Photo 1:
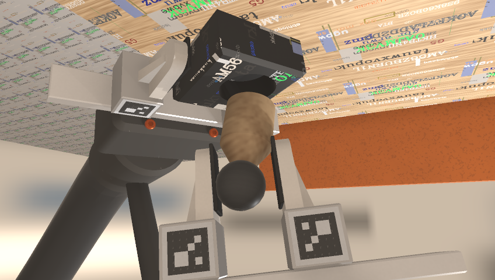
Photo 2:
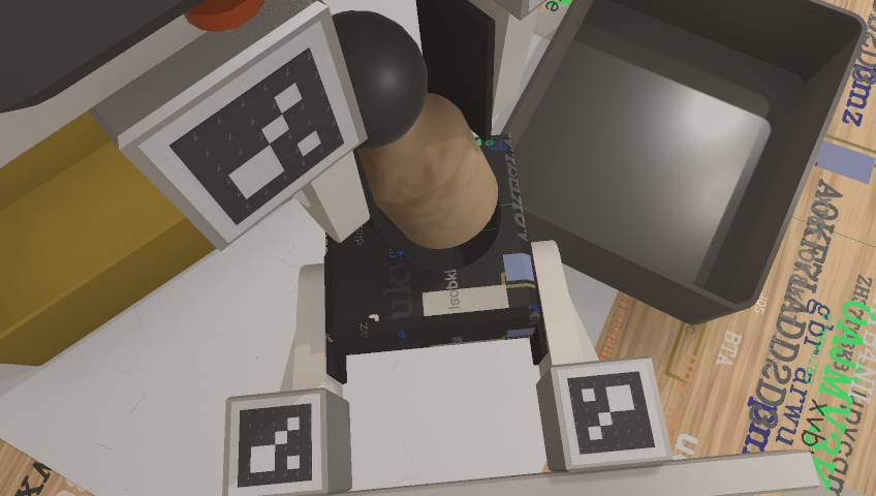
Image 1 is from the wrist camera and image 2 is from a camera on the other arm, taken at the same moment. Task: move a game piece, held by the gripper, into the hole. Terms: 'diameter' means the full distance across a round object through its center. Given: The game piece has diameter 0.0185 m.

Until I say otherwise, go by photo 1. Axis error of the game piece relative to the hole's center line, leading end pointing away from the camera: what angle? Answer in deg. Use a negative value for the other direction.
12
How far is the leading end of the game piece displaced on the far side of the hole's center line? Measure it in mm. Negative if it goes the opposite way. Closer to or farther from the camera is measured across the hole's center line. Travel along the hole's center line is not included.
1
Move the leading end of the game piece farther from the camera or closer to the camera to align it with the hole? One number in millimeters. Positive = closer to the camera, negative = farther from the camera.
1
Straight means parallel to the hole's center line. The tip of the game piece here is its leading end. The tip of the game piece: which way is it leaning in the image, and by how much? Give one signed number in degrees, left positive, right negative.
-12°
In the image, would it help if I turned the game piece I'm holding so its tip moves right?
No
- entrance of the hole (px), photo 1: (247, 89)
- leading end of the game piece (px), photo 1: (251, 106)
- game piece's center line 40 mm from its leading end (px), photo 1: (237, 206)
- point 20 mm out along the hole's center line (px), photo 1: (253, 138)
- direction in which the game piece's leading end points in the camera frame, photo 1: [0.11, -0.85, 0.52]
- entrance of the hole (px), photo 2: (440, 215)
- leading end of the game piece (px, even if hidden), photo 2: (446, 200)
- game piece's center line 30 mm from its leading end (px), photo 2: (370, 94)
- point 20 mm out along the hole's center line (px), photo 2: (435, 156)
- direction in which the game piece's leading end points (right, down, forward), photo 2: [0.34, 0.38, 0.86]
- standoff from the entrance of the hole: 7 mm
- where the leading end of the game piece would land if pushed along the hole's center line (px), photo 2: (447, 217)
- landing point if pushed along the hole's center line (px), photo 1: (249, 91)
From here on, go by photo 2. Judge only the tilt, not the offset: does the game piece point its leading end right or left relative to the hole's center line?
right
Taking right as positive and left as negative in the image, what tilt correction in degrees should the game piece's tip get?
-17°
